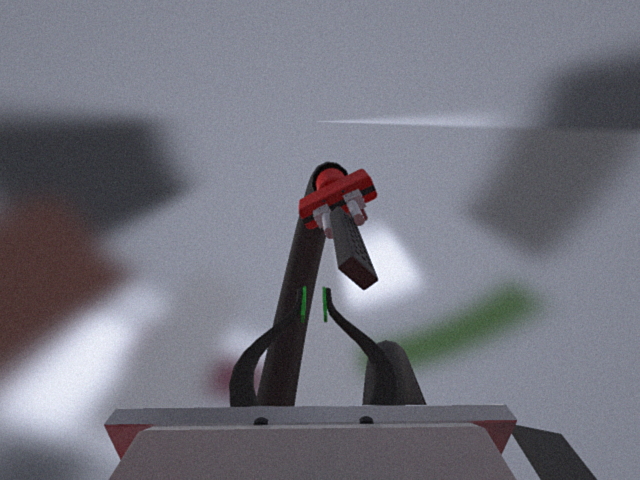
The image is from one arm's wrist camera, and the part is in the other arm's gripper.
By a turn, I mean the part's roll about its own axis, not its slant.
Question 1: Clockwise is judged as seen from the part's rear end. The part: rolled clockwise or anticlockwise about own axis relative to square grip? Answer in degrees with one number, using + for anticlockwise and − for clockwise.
-18

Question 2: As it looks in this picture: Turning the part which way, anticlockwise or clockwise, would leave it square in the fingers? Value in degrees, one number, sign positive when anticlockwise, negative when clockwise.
-18

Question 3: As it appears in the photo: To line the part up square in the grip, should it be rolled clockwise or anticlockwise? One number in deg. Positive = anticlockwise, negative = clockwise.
-18

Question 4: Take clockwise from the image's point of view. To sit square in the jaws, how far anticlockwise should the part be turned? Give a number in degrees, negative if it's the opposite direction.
-18
